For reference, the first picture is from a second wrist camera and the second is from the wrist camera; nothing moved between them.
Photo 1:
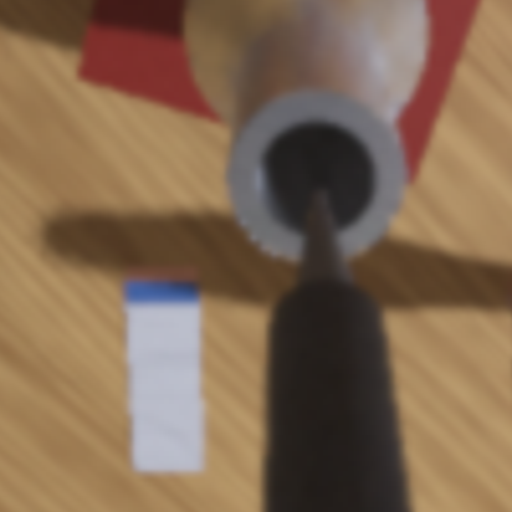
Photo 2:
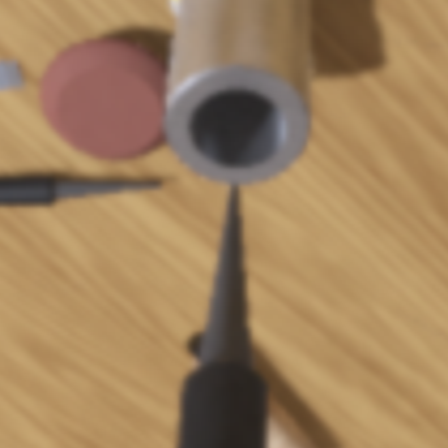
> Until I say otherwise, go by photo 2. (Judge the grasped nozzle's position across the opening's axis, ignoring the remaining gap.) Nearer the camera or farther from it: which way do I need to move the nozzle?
Nearer the camera.
